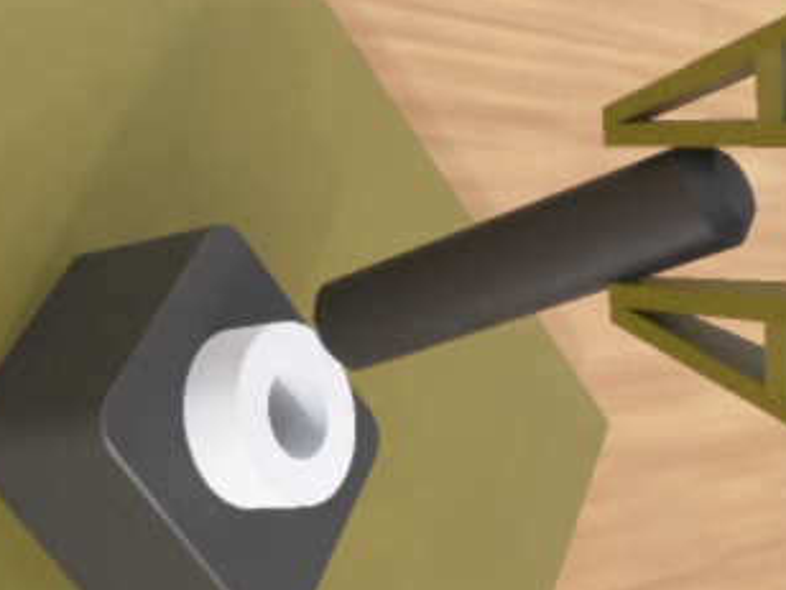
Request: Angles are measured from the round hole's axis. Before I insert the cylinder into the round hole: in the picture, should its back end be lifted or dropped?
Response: Dropped
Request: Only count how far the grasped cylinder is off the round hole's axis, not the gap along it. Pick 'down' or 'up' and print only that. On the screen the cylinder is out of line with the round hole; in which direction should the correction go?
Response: down
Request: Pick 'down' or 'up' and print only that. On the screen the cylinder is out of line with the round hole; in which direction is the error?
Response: up
